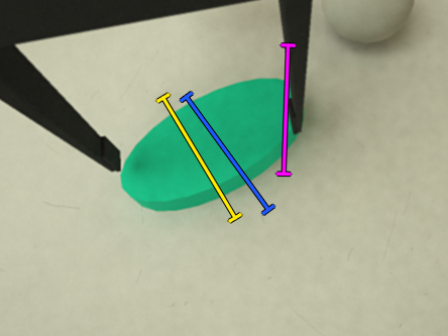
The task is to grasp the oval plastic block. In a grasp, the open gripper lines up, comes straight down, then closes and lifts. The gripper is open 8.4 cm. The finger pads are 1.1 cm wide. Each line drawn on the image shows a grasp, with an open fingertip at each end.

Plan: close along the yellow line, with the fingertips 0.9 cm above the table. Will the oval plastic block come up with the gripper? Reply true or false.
true
